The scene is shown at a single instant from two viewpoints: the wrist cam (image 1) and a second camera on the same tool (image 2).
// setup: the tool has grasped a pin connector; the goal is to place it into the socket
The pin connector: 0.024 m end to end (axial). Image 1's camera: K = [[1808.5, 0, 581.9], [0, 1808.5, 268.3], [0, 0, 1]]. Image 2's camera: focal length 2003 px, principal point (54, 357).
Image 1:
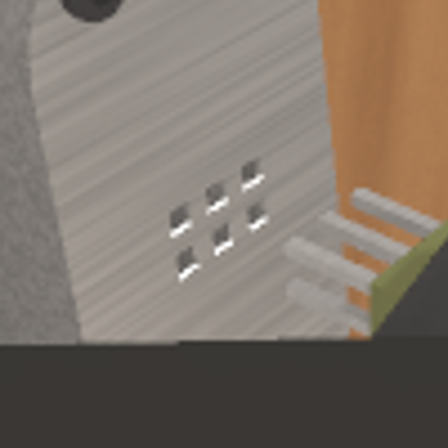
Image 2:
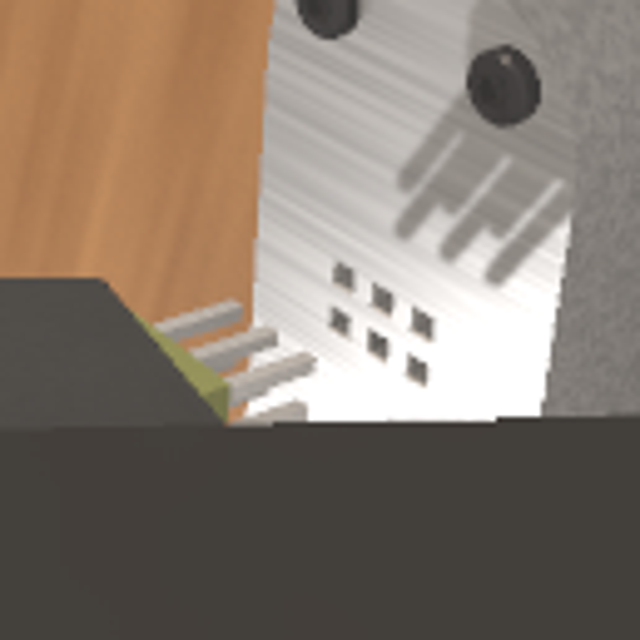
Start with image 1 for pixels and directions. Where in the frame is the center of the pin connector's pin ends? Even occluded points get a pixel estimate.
(324, 241)

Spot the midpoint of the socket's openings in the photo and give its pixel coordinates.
(220, 216)

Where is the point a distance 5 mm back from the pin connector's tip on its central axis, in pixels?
(383, 268)

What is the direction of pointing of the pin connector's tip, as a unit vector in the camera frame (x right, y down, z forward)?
[-0.85, -0.37, 0.39]

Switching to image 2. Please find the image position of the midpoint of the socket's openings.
(380, 324)

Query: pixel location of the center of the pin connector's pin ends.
(269, 359)

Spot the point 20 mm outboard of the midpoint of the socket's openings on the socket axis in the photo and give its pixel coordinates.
(137, 441)

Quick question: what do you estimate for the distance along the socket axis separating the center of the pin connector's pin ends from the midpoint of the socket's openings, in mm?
8 mm

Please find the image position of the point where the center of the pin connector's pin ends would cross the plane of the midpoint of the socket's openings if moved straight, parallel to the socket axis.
(362, 314)

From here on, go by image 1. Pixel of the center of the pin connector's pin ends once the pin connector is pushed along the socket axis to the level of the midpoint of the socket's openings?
(235, 205)

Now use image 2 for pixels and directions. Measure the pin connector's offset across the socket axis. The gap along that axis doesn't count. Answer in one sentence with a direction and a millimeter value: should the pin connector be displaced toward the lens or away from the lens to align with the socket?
It should be displaced 1 mm toward the lens.

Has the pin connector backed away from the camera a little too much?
Yes

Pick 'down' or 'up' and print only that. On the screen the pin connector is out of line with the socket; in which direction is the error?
up

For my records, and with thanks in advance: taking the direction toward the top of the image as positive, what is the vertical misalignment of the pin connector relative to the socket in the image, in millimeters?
+1 mm

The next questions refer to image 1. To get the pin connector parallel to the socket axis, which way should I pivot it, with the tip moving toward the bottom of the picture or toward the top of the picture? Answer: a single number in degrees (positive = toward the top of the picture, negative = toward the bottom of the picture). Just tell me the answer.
-2
